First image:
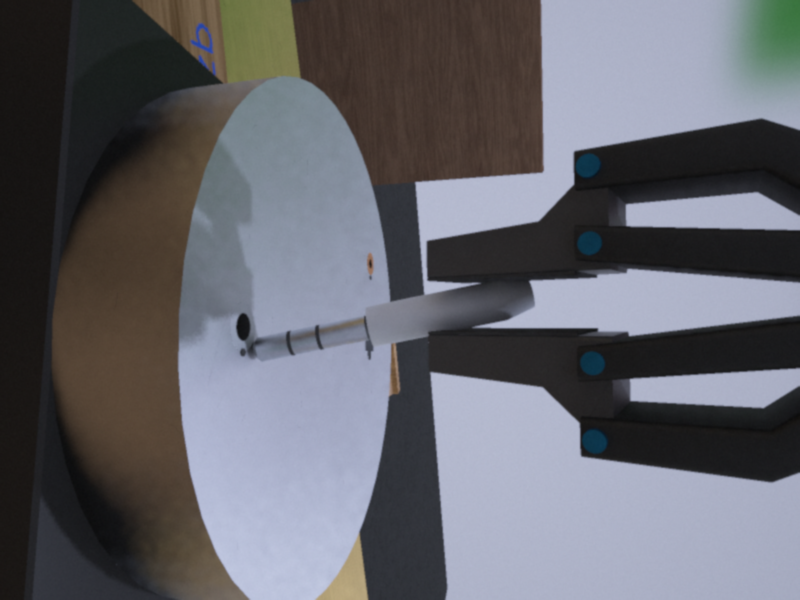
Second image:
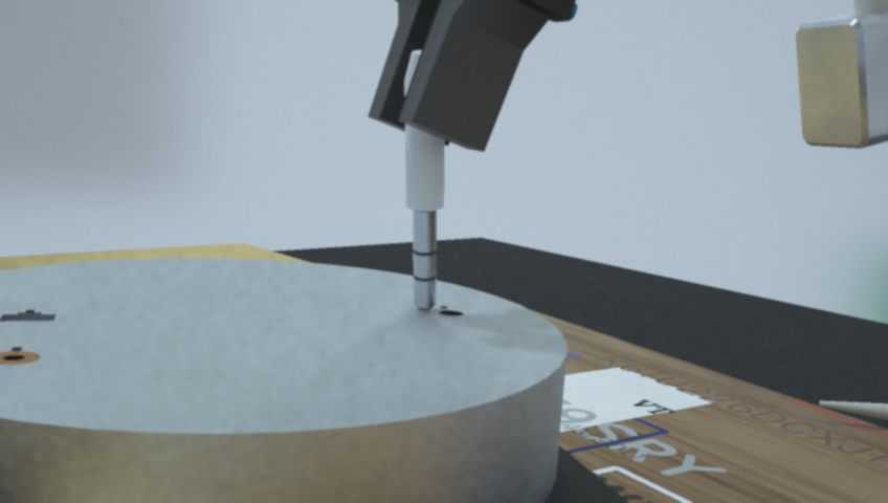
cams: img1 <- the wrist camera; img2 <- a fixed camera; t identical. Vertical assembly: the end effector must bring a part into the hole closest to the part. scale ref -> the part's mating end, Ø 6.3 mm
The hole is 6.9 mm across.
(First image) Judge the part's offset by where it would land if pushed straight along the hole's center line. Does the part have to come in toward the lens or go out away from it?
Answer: in
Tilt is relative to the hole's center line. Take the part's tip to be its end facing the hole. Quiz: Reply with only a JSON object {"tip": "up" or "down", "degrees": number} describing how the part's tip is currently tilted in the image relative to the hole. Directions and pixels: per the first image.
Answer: {"tip": "down", "degrees": 11}
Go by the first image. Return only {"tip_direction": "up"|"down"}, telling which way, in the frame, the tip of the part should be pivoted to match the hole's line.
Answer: {"tip_direction": "up"}
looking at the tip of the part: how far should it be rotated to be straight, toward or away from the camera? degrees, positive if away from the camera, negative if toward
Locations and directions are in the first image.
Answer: +8°
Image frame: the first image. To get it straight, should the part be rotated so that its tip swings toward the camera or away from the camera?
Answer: Away from the camera
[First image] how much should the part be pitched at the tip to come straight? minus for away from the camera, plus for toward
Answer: -8°
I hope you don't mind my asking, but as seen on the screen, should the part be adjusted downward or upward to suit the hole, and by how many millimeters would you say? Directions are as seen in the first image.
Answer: Upward, 5.9 mm
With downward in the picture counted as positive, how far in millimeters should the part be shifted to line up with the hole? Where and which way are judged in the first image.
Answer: -5.9 mm
